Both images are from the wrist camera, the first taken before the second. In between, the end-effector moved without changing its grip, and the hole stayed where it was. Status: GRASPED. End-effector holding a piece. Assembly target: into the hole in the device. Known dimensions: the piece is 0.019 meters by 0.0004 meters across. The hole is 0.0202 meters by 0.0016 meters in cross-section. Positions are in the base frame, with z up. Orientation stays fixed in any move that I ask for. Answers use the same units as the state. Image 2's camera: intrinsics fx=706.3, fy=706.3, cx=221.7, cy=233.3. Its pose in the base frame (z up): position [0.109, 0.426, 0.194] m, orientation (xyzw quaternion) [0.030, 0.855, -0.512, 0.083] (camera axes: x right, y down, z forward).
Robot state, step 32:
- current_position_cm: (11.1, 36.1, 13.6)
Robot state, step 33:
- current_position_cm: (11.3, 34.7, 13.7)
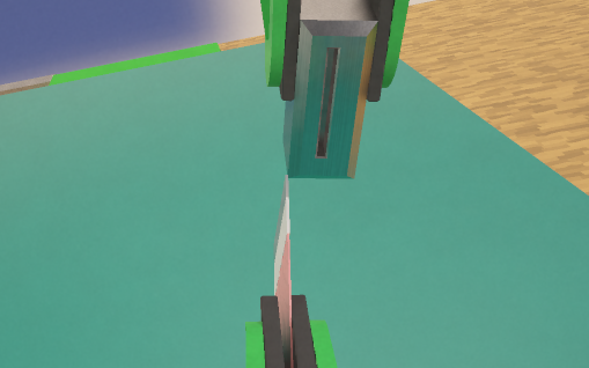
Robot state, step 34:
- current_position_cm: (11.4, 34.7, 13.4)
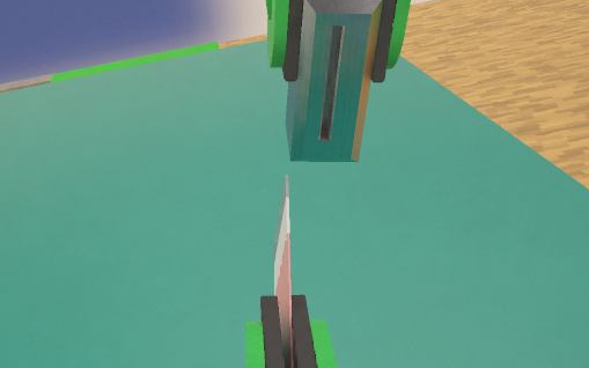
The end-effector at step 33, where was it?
(11.3, 34.7, 13.7)
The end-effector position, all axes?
(11.4, 34.7, 13.4)
